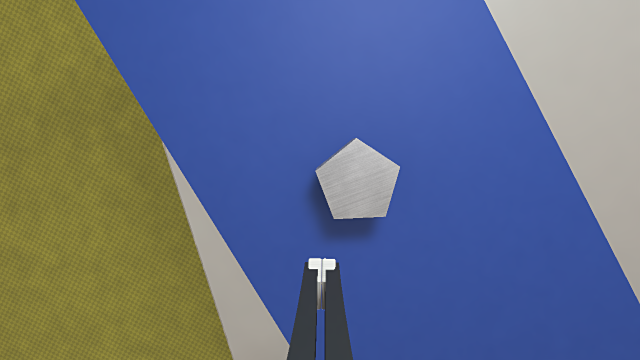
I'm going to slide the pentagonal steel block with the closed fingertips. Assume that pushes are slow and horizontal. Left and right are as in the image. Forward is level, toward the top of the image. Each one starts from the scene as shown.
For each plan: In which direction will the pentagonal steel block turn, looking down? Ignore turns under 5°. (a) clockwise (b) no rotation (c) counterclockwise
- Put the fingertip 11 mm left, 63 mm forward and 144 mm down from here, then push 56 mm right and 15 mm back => a
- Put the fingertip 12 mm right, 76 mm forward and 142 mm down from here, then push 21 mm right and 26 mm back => a
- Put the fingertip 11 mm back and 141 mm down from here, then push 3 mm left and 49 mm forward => a
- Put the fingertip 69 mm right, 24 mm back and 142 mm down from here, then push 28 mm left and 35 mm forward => b
